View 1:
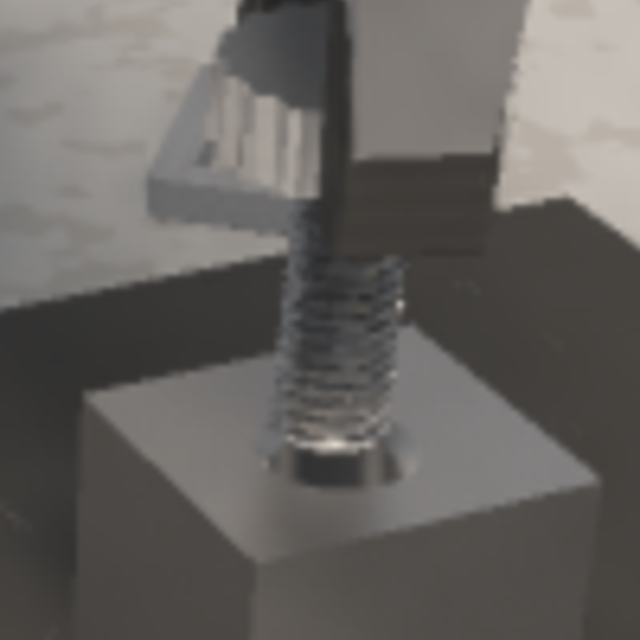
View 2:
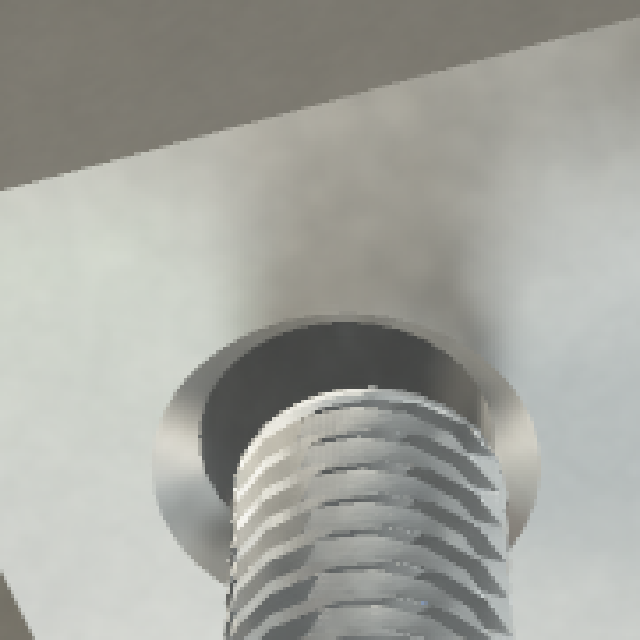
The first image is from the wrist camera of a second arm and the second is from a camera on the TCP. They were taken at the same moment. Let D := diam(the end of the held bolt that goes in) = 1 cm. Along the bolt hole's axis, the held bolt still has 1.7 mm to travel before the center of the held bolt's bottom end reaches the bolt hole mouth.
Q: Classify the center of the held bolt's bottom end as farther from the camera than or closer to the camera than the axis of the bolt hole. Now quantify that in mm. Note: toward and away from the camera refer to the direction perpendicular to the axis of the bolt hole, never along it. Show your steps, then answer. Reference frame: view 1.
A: View 1: tip at (328, 426), bolt hole at (336, 448)
View 2: tip at (369, 488), bolt hole at (346, 470)
Let g be the gap along the axis, d the offset away from view 1's camera, and s the offset to the right in view 1
s ≈ -0.8 mm
In view 1 it looks 1.8 mm out along the axis: 0.87 g + 0.48 d = 1.8
In view 2 it looks 0.8 mm across the axis (right is positive): 0.97 d - 0.24 s = 0.8
Solving: g = 1.7 mm, d = 0.6 mm
Final answer: Farther, 0.6 mm
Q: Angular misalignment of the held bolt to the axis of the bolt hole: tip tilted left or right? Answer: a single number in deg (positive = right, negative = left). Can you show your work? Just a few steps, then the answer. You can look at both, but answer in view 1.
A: Tip at (328, 426)
10 mm back along its center line: (340, 318)
If it were straight, that would be at (337, 318)
The difference has a component of 2.1 px right
At about 12.25 px/mm, that's 2.1 / 12.25 = 0.2 mm
Its back end leans asin(0.2 / 10) = 1° that way, so its tip points left
Final answer: -1
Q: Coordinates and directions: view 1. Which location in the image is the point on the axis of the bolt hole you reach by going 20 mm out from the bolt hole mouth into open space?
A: (355, 230)
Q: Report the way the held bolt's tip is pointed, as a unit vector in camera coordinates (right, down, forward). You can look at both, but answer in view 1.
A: [-0.05, 0.82, 0.57]
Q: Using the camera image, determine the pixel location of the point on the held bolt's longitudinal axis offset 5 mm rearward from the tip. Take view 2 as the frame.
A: (369, 589)
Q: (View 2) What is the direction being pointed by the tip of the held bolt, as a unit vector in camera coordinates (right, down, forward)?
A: [0.00, -0.46, 0.89]
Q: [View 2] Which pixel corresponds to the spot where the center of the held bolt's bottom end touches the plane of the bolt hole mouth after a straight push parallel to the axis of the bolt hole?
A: (369, 457)
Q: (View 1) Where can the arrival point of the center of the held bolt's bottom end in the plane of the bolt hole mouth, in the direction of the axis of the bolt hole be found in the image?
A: (327, 443)
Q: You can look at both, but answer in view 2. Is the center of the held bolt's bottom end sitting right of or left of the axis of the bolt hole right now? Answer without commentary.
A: Right
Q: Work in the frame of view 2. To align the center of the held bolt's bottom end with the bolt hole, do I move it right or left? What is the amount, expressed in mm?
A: Left, 0.8 mm
